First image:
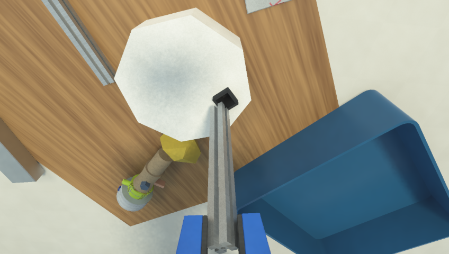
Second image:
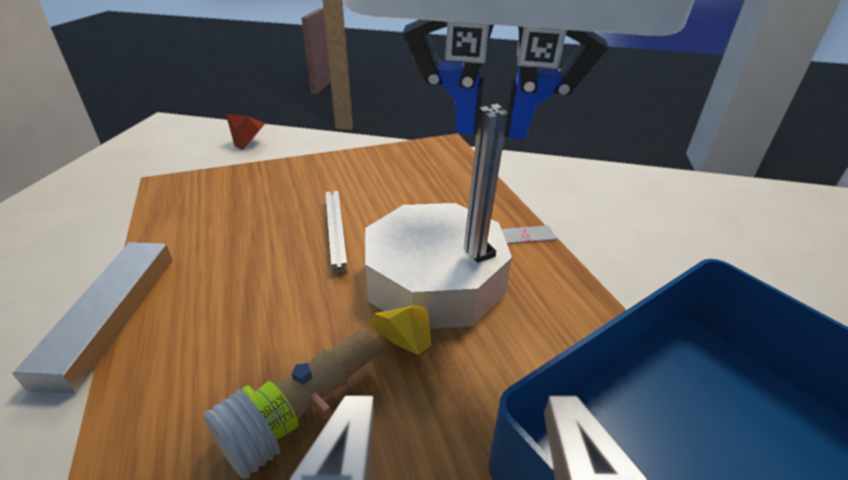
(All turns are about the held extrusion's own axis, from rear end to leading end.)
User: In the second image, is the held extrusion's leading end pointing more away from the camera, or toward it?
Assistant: Away
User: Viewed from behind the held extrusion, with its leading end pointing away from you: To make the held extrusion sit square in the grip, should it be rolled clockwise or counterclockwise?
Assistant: Clockwise
